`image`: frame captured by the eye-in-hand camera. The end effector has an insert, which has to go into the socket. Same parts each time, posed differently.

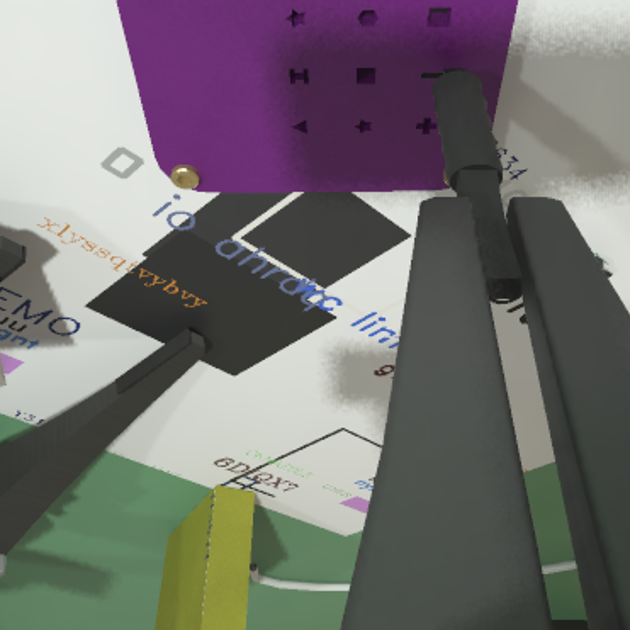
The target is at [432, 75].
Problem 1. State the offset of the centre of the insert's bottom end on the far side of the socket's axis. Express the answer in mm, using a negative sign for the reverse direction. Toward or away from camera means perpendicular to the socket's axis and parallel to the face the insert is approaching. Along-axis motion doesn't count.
-1
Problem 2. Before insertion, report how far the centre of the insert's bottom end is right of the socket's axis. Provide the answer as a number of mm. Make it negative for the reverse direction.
4
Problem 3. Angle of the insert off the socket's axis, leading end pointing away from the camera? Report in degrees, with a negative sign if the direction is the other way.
0
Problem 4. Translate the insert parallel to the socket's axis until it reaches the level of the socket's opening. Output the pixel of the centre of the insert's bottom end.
[452, 67]

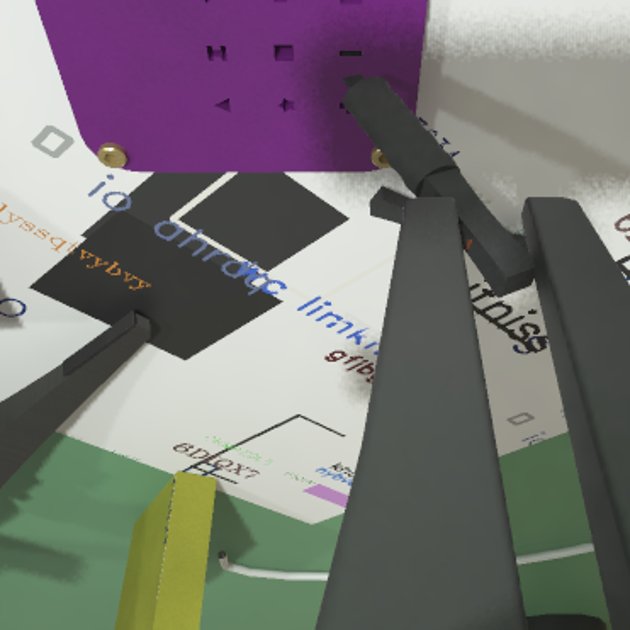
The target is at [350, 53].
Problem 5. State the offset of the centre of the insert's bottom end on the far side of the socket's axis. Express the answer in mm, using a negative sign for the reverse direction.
0
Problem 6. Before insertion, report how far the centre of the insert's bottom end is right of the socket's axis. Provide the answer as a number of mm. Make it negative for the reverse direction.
0
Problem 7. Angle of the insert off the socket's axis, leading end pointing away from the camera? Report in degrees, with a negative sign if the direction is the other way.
-3
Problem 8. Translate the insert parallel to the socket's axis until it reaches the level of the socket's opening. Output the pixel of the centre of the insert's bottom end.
[350, 54]

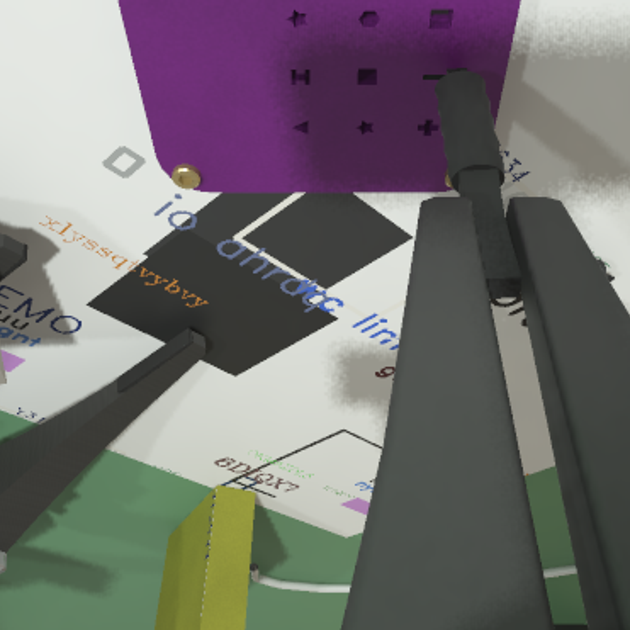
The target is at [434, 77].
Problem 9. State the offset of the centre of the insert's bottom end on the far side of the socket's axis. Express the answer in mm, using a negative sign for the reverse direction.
-1
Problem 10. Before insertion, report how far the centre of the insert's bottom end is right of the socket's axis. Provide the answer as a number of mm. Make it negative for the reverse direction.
4
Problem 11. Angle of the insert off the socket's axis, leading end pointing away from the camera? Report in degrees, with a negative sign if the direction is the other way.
0
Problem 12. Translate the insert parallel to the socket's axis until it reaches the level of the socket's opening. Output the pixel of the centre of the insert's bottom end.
[456, 69]

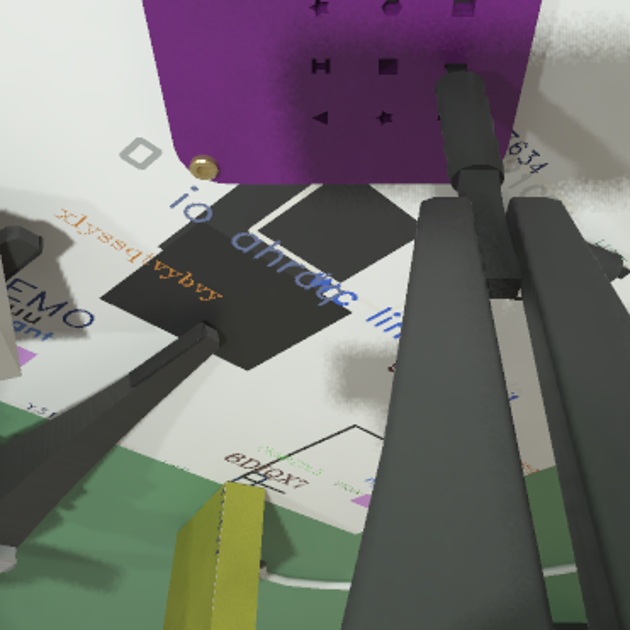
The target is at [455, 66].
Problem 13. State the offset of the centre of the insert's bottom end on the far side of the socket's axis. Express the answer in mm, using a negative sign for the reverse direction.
0
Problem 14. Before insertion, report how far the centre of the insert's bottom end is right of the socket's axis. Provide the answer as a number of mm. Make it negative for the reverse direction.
0
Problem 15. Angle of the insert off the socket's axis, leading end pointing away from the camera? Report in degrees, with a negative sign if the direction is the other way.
0
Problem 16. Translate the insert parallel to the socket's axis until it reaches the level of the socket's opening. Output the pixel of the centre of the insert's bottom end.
[455, 66]

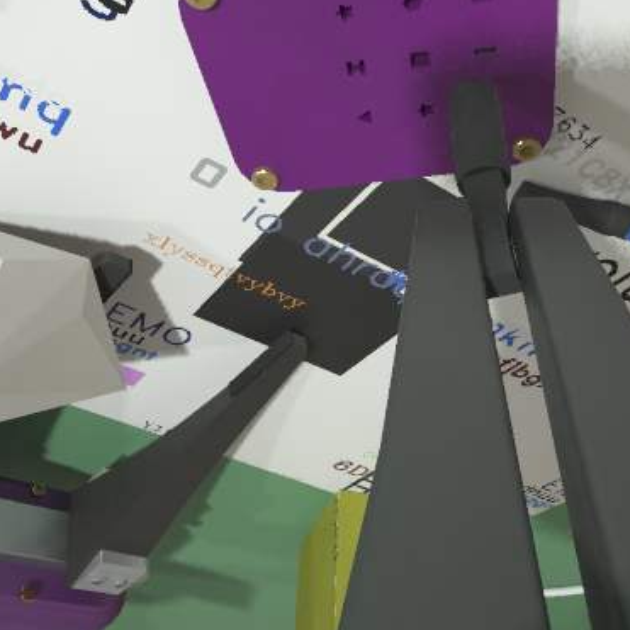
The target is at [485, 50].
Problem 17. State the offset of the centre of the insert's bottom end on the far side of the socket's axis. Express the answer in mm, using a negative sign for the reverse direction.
1
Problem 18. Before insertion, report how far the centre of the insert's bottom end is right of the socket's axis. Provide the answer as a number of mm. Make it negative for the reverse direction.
-4
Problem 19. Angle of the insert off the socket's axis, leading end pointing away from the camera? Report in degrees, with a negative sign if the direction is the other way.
2
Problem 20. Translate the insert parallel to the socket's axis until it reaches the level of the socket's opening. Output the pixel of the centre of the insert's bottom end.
[466, 59]

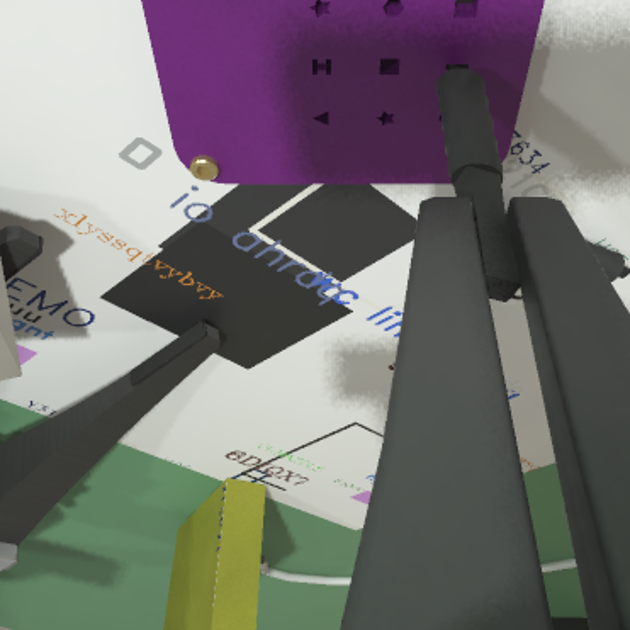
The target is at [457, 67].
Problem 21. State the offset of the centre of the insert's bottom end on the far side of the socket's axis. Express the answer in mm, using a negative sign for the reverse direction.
0
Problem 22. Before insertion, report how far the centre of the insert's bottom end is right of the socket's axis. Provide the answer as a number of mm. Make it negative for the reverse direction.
0
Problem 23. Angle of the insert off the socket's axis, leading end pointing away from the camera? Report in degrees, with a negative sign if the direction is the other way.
0
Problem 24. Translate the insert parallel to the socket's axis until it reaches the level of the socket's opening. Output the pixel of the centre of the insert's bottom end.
[457, 66]

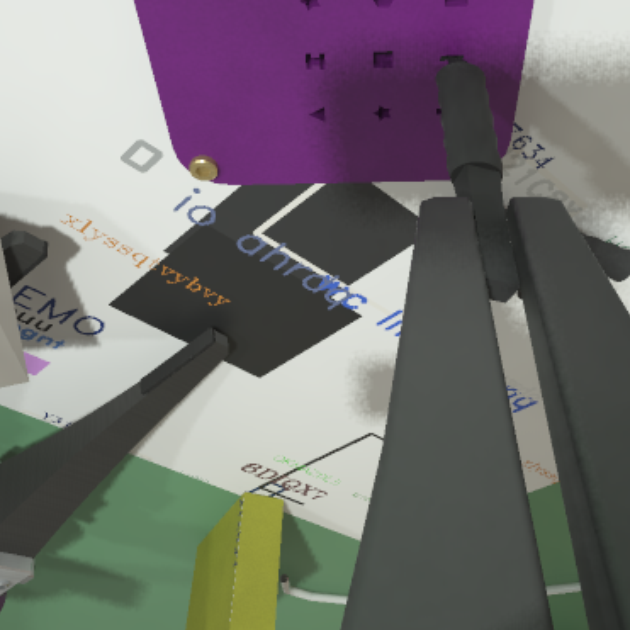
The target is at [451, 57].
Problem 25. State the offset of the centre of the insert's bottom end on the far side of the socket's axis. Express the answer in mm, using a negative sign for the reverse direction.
0
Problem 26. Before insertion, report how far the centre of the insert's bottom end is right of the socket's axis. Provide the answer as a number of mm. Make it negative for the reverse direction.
1
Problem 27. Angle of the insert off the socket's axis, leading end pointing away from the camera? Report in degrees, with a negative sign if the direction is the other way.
-5
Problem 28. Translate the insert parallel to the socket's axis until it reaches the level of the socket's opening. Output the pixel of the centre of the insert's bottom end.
[457, 58]

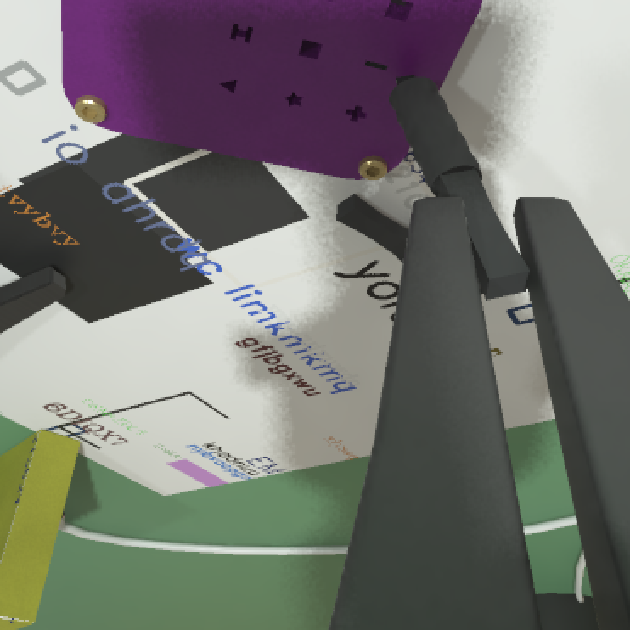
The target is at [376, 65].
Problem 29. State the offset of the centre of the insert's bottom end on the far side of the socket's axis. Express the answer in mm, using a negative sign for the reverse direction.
3
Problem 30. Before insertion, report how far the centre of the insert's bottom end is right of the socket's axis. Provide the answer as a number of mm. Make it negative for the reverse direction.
5
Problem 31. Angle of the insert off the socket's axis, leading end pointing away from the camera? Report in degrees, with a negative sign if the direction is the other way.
3
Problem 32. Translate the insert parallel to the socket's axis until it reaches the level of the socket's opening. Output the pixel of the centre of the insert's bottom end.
[404, 75]
